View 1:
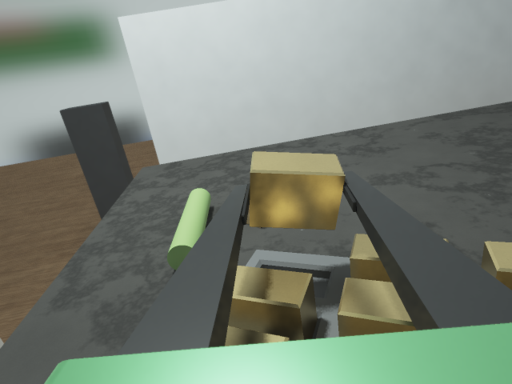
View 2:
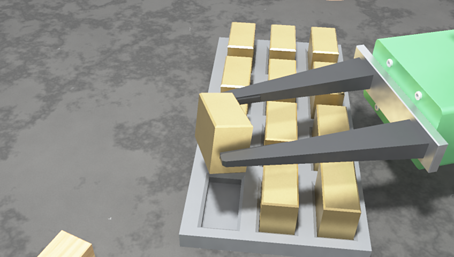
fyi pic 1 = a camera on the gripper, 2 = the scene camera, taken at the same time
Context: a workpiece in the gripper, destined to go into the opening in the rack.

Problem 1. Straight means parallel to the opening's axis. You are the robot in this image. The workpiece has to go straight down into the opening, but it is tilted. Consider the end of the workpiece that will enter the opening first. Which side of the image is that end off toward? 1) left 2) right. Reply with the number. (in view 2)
1
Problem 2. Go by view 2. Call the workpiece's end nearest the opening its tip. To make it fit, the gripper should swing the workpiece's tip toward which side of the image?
Right
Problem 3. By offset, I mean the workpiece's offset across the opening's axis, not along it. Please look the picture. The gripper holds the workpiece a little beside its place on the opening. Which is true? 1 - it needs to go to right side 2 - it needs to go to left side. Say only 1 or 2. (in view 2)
1
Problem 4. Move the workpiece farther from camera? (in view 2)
No
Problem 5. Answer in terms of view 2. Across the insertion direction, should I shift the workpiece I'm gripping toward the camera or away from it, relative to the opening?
I should shift it toward the camera.
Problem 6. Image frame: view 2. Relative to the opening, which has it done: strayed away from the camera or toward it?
away
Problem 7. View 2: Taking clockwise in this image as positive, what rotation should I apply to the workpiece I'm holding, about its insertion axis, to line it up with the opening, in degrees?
+19°
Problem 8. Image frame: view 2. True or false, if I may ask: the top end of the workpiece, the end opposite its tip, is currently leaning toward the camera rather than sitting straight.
False
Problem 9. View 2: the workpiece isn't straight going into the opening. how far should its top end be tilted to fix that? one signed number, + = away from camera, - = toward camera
-12°
